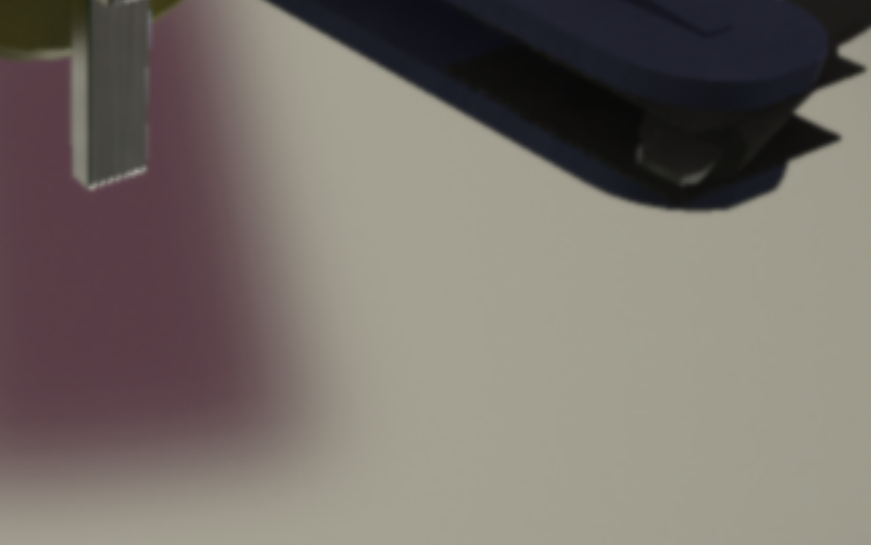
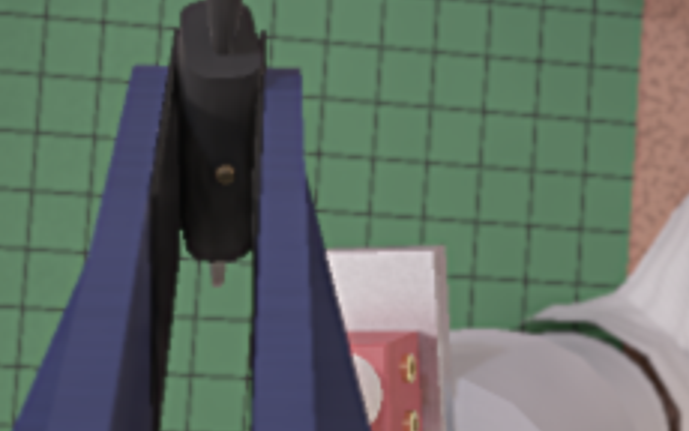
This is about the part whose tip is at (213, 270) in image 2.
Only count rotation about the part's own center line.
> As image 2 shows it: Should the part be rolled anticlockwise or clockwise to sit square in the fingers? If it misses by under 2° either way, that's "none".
Clockwise
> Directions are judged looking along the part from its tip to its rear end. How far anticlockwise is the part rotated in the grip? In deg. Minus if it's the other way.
-10
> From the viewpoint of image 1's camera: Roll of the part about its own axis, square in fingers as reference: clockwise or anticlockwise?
Clockwise
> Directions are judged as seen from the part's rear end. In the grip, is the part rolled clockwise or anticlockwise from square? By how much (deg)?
10° anticlockwise
